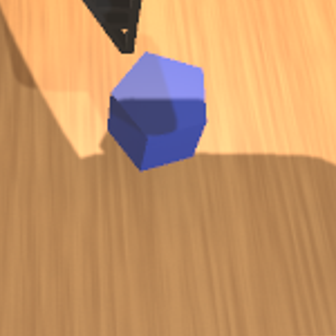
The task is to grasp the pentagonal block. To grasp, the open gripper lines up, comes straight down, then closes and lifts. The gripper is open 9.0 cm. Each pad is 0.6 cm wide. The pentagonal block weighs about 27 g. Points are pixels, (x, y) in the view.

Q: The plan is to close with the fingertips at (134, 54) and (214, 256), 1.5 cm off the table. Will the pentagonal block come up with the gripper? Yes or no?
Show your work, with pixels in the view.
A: Way in: clear.
The fingers overlap it by 1.8 cm from their tips.
Width at the pads: 3.5 cm
Once gripped, the pads press on it head-on.
Weight: about 27 g
Center of mass: (157, 113), 0.2 cm horizontally from the middle of where it's gripped
The pads can hold that.
Answer: Yes
